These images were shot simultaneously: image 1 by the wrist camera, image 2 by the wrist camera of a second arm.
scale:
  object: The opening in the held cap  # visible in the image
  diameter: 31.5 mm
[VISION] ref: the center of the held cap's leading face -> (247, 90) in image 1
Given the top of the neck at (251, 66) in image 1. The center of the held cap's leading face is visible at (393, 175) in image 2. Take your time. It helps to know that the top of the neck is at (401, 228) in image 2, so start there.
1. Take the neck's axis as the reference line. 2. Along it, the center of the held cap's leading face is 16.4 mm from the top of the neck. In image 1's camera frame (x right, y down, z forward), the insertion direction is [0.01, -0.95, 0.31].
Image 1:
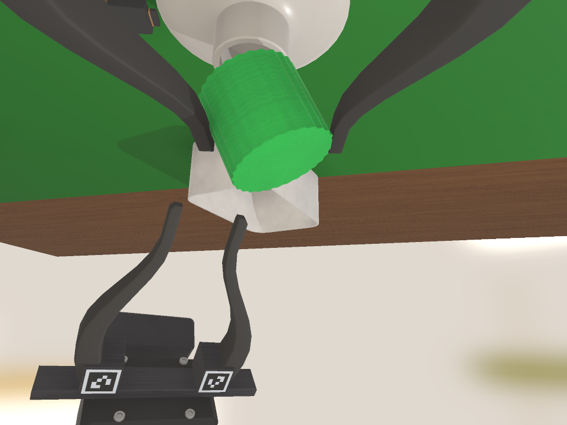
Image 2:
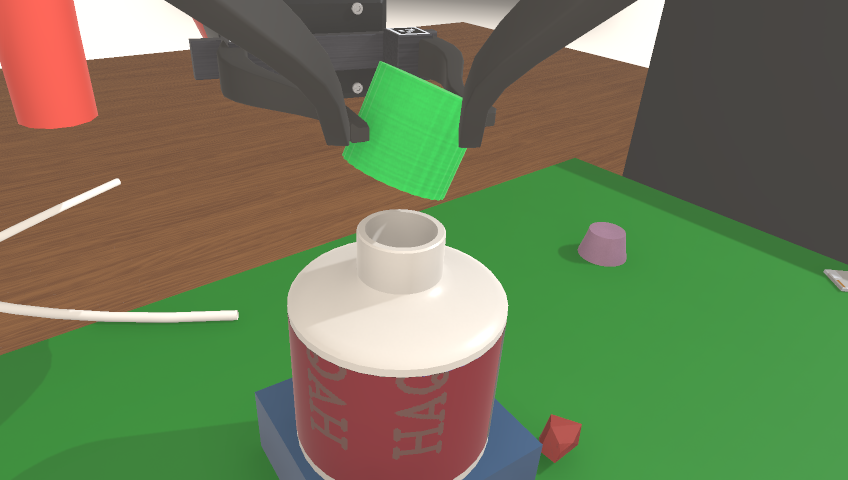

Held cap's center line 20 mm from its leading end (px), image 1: (269, 134)
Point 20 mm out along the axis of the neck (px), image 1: (249, 110)
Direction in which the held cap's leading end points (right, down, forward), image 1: [-0.40, -0.86, 0.31]
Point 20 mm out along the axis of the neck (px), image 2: (403, 174)
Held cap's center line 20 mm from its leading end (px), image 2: (417, 119)
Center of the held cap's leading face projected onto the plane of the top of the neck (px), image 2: (392, 219)
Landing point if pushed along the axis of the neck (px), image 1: (249, 52)

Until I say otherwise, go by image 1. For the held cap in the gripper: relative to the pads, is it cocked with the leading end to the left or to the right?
Left

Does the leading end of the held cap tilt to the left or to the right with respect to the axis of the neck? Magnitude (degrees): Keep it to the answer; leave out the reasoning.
24° left

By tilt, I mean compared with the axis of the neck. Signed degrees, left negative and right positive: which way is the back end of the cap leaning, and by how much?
+24°

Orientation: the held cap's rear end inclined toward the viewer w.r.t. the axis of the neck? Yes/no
Yes

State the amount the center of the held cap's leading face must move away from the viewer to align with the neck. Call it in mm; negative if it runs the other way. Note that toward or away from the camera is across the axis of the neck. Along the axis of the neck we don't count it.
7.4

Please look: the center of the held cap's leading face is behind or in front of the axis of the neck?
In front
